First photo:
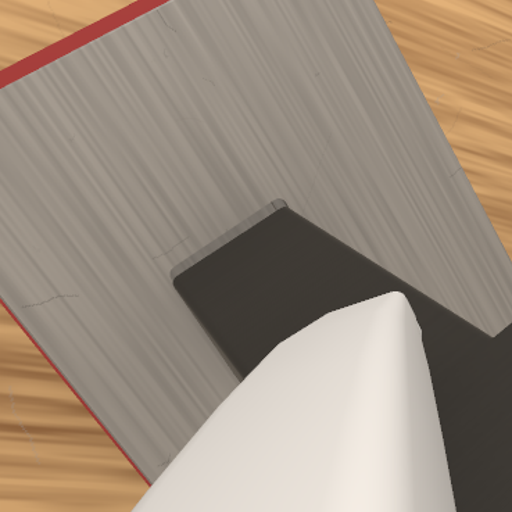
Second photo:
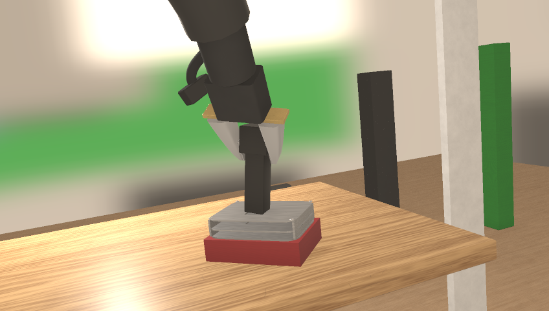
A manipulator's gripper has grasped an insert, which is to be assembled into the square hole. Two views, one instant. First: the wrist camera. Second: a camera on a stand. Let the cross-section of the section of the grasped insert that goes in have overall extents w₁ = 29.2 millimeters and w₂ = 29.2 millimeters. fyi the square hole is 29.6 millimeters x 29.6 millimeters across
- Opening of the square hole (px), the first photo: (260, 285)
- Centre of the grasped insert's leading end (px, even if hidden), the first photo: (261, 291)
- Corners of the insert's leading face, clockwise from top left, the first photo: (174, 280), (284, 208), (337, 301), (238, 373)
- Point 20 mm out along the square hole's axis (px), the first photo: (287, 304)
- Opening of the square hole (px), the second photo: (257, 211)
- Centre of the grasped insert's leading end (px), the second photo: (257, 210)
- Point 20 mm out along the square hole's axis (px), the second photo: (255, 198)
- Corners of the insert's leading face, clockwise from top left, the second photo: (244, 211), (252, 206), (269, 208), (262, 214)
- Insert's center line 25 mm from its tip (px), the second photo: (257, 193)
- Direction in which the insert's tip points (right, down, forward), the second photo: [-0.03, 0.98, 0.20]
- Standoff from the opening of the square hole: 2.2 mm
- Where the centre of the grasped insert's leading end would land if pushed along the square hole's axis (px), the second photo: (257, 211)
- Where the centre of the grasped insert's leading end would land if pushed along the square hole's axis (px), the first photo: (258, 289)
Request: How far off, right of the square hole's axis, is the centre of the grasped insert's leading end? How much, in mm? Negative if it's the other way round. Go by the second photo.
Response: 0.0
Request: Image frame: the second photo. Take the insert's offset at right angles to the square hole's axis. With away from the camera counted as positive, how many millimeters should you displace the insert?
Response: 1.0 mm
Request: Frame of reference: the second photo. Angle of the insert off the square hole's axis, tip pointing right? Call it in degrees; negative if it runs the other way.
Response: -7
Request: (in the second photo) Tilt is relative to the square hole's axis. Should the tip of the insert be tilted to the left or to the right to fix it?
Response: The tip should be tilted to the right.
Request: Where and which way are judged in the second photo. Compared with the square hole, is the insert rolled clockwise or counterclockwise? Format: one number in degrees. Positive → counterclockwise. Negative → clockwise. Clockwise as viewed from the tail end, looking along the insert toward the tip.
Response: -1
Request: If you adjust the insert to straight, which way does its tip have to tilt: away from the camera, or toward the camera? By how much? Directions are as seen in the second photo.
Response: Toward the camera, 4 degrees
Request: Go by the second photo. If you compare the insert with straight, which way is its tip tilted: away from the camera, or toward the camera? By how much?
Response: Away from the camera, 4 degrees
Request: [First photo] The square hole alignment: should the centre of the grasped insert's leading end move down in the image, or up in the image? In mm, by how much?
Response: 0.8 mm up
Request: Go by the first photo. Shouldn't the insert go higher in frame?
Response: Yes
